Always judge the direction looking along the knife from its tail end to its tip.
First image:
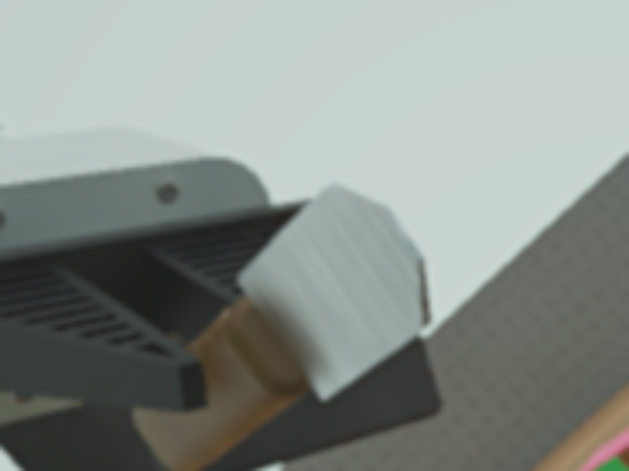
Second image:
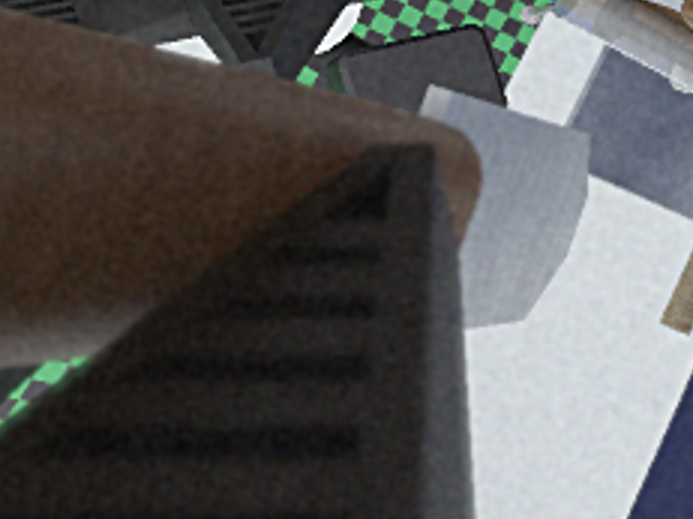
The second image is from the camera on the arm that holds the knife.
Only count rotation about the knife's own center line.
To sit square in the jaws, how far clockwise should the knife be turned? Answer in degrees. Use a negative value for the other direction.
-16
